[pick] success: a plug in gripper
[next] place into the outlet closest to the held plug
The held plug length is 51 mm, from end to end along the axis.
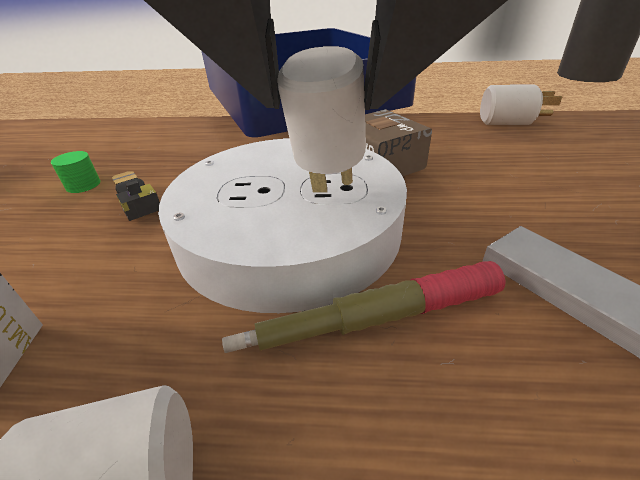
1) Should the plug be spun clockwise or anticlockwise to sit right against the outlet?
anticlockwise
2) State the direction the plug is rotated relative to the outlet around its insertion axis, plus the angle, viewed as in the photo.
clockwise, 10°
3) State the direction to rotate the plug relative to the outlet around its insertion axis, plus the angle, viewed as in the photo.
counterclockwise, 10°
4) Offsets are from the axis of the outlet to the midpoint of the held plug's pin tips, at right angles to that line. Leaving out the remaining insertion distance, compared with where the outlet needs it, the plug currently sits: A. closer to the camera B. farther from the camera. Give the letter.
A
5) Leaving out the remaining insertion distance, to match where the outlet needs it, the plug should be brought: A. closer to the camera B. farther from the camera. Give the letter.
B
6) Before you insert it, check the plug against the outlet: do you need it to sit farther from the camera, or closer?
Farther
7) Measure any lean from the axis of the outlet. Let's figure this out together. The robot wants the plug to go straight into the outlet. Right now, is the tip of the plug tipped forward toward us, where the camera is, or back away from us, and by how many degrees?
Back away from us, 12 degrees.
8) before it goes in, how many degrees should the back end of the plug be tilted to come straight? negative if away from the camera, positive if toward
-12°
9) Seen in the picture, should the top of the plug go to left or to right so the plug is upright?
right
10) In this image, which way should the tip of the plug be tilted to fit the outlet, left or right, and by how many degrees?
Left, 5 degrees
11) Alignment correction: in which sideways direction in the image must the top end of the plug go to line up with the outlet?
Right
